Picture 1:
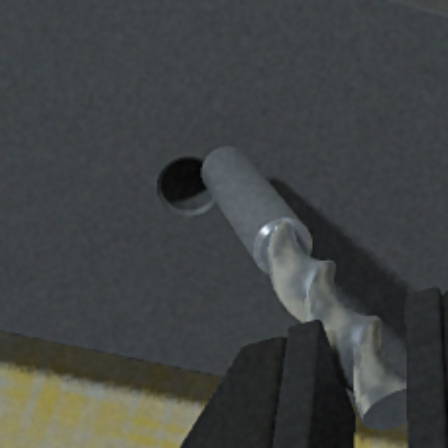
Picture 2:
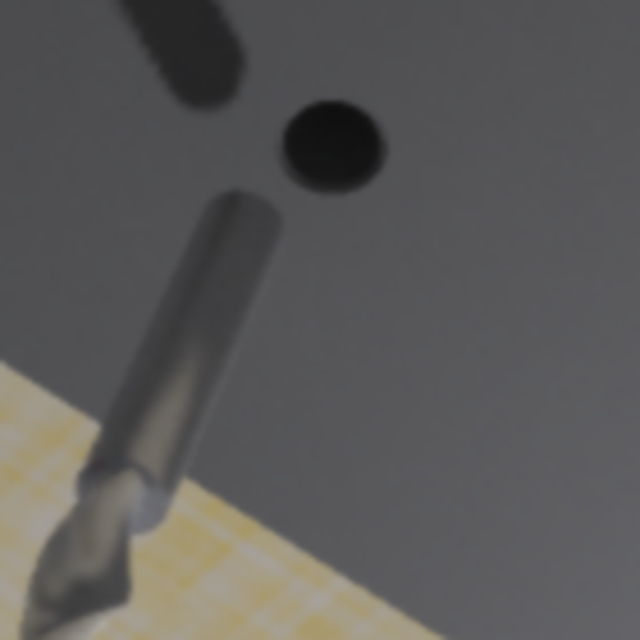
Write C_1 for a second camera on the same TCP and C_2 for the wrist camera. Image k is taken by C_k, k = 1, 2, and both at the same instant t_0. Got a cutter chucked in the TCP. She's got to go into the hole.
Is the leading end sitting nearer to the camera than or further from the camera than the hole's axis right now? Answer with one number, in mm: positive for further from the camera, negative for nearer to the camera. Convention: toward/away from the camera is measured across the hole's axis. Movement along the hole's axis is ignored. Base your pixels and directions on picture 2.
2
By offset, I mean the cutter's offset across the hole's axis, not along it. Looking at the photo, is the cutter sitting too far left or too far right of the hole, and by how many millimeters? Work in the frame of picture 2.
Too far left, 4 mm
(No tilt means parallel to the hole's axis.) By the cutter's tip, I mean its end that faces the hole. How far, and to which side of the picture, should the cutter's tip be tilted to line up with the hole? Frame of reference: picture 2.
11° to the left
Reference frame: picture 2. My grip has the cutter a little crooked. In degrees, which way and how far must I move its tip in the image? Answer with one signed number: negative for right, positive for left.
11°
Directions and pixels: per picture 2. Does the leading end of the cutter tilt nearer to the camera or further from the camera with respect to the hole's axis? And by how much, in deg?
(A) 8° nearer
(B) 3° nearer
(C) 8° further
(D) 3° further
B
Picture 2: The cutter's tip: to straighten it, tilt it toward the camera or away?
Away, by 3°.
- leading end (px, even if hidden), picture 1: (225, 169)
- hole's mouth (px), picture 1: (189, 186)
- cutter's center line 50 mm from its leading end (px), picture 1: (368, 363)
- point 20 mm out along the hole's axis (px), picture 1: (186, 271)
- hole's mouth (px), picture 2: (331, 146)
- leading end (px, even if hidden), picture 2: (245, 222)
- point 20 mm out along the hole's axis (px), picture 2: (320, 340)
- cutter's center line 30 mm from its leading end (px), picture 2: (94, 556)
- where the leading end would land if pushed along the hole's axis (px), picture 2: (250, 177)
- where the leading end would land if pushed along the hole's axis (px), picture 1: (225, 151)
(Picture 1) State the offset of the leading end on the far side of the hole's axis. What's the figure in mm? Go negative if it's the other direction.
-4
